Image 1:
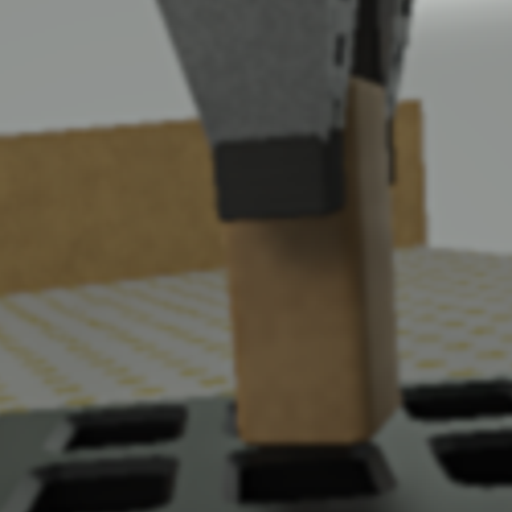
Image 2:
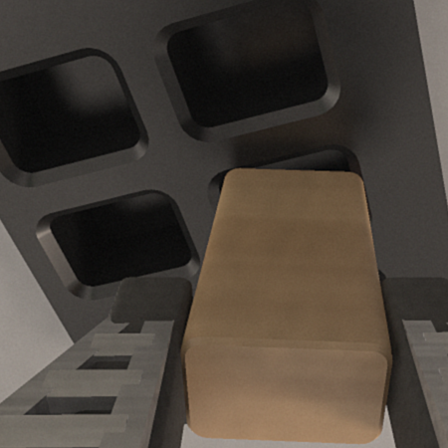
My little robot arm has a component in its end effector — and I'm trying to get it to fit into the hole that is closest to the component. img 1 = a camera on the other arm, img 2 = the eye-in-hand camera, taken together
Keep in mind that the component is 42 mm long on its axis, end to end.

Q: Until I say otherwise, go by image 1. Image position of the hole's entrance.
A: (304, 470)

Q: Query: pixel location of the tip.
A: (323, 426)

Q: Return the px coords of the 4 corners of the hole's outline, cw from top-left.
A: (236, 451), (363, 442), (385, 491), (236, 502)

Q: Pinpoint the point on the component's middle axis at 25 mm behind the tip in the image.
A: (311, 232)

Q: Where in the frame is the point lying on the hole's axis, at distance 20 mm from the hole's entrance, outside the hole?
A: (294, 320)

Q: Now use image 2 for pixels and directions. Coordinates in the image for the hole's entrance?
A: (290, 207)

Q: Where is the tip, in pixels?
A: (293, 210)

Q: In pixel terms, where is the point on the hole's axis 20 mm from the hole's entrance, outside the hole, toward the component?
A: (292, 270)

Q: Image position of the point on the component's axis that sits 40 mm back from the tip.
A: (285, 381)

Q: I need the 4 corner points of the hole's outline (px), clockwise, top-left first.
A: (213, 182), (345, 150), (365, 230), (241, 258)

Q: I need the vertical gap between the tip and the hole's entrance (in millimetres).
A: 6 mm

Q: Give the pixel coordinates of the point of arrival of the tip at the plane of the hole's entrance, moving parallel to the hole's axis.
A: (292, 193)

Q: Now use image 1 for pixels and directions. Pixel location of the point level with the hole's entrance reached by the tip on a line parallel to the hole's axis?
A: (326, 470)

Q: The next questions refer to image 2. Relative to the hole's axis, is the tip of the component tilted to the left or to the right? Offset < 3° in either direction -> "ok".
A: ok

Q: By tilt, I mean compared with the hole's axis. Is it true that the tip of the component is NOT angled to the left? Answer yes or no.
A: yes

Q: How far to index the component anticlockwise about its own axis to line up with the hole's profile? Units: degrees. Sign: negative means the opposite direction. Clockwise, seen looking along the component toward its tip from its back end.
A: +16

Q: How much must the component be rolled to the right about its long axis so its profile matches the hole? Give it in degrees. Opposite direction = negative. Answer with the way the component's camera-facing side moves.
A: -16

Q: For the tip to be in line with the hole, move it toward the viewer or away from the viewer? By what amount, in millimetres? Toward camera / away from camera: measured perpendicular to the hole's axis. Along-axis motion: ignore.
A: Away, 3 mm

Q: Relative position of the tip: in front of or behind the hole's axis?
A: In front

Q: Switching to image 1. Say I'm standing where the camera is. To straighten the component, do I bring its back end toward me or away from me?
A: Toward

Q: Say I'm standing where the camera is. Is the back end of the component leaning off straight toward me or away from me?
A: Away
